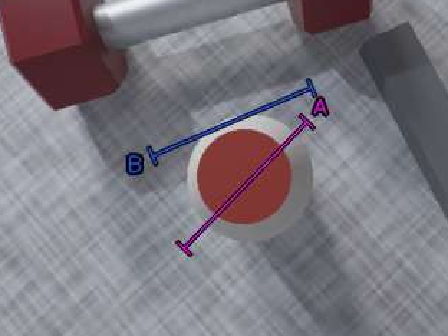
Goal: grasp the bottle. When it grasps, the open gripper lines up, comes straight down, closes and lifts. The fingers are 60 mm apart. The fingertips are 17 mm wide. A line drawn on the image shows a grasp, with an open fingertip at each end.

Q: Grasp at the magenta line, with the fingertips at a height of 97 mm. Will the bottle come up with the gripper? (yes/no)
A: yes
